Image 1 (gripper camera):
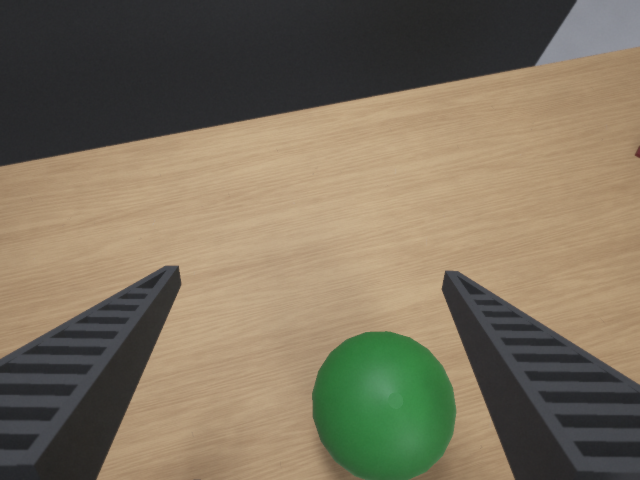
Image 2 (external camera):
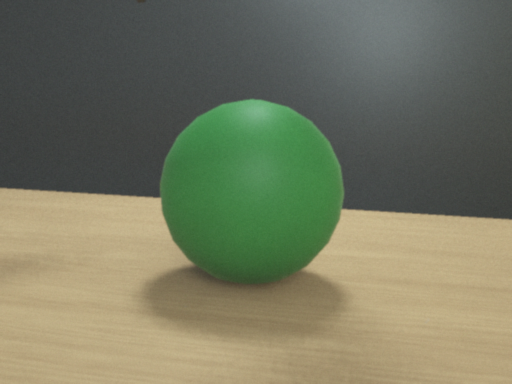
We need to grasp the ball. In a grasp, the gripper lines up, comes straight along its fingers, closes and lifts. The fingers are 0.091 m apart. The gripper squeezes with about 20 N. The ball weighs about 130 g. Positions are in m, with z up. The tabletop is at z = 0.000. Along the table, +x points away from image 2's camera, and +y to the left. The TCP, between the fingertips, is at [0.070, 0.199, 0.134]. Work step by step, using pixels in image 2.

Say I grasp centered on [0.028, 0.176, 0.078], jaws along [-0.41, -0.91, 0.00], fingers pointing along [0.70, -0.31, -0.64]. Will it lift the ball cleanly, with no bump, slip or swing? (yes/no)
Open fingertips: [173, 94] and [374, 91]
Their height above the table: 0.078 m
Way in: clear.
Between the pads: nothing. They close 0.002 m to the side of it.
Answer: no
